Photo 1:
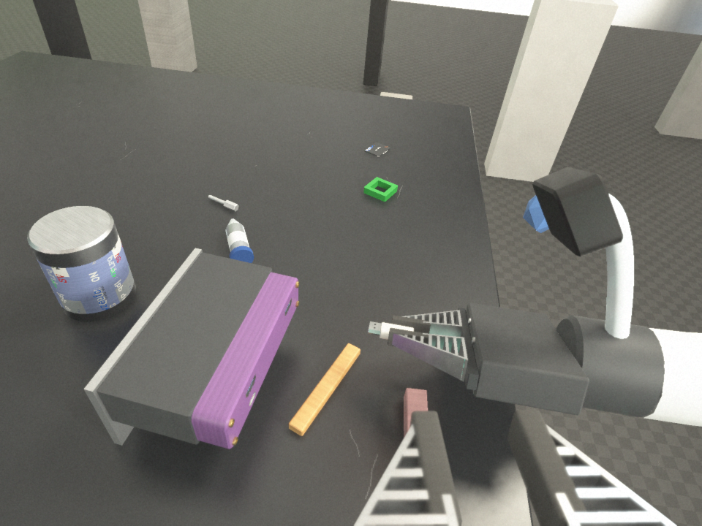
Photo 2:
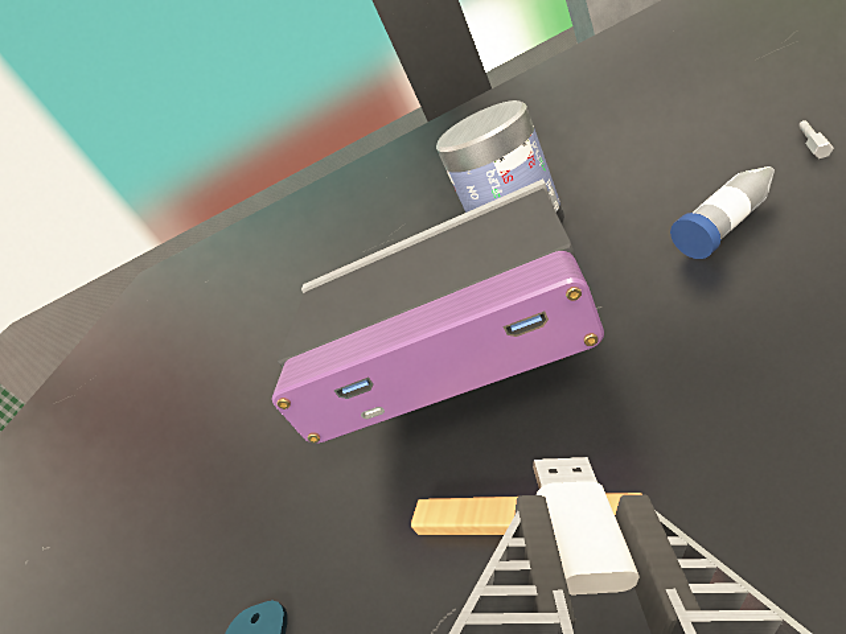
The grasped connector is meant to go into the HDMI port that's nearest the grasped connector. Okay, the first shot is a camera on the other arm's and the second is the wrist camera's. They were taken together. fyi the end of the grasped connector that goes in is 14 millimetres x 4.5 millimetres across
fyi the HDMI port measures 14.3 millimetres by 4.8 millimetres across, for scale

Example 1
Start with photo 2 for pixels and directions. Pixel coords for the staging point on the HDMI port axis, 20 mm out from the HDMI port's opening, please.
[535, 360]
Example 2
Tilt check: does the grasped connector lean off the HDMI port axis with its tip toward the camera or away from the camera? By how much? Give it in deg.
1° away
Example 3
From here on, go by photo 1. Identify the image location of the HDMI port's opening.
[288, 307]
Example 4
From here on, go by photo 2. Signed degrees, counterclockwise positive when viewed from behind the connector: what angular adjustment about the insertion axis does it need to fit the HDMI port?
+26
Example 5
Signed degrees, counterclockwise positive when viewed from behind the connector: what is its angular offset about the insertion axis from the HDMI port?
-26
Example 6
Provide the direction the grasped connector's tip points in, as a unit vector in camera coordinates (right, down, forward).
[-0.07, -0.55, 0.84]
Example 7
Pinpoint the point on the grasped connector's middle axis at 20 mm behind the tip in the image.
[582, 530]
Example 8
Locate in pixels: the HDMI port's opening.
[526, 325]
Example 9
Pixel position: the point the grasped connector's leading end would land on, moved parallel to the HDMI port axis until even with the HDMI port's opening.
[524, 327]
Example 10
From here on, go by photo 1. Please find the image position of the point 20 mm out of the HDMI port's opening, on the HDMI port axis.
[313, 313]
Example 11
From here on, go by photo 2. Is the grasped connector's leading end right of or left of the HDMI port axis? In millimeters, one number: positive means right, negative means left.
-0.8
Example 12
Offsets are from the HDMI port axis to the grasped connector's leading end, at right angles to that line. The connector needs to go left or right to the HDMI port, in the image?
Right
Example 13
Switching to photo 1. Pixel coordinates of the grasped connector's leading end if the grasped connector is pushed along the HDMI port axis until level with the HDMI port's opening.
[287, 308]
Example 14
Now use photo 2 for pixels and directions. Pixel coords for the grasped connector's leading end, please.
[559, 463]
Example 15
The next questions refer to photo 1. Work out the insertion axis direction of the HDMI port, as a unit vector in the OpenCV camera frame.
[-0.97, -0.21, 0.13]
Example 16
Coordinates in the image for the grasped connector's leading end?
[368, 327]
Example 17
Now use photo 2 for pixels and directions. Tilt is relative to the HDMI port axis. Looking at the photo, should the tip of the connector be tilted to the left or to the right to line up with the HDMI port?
To the right.
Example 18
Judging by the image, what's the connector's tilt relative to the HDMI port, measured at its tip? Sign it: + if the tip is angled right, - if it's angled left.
-4°
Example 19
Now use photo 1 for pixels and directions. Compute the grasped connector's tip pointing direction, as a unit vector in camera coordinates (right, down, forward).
[-0.98, -0.17, 0.08]
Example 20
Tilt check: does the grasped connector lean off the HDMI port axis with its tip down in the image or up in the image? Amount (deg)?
3° down
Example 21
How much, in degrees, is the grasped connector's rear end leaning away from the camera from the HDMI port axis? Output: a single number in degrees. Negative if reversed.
2
